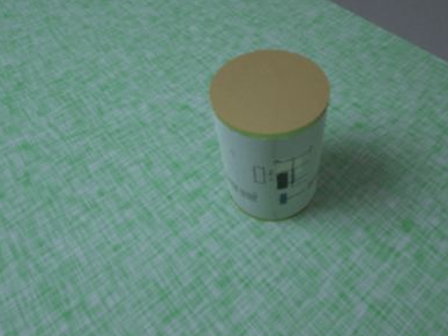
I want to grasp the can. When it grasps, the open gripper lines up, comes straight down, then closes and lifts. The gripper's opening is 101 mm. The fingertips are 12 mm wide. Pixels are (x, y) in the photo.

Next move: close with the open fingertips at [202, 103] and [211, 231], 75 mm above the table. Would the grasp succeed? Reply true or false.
false
